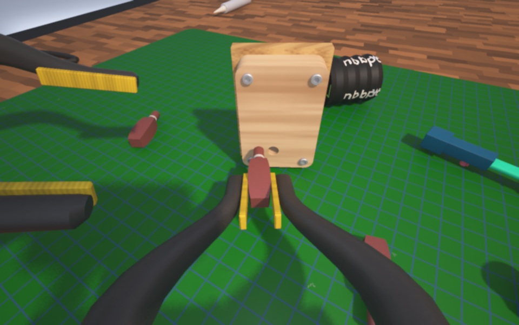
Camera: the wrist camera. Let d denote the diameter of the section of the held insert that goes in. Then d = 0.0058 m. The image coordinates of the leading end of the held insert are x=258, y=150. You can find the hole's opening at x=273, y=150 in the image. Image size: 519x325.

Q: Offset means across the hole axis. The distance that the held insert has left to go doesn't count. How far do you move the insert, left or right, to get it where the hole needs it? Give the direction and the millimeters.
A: 8.0 mm right
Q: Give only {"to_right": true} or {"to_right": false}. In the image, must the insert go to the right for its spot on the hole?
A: {"to_right": true}
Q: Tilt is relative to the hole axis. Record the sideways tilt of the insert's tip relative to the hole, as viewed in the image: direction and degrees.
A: Left, 4°
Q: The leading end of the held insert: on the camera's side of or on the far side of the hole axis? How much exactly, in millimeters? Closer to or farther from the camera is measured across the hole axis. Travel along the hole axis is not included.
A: 3.0 mm to the camera's side
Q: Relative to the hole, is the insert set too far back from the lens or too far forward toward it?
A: Too far forward toward the lens, 3.0 mm.
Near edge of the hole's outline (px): x=273, y=146
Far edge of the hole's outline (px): x=272, y=154
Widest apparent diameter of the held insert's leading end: 11 px
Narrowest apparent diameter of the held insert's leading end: 8 px
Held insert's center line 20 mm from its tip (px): x=259, y=177
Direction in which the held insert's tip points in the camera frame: [-0.02, -0.70, 0.71]
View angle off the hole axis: 41 deg
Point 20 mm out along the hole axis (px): x=272, y=177
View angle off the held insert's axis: 42 deg
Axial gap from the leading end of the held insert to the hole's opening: 3.4 mm
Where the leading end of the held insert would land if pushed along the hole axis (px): x=258, y=146
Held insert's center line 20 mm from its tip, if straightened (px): x=256, y=177
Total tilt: 4 deg
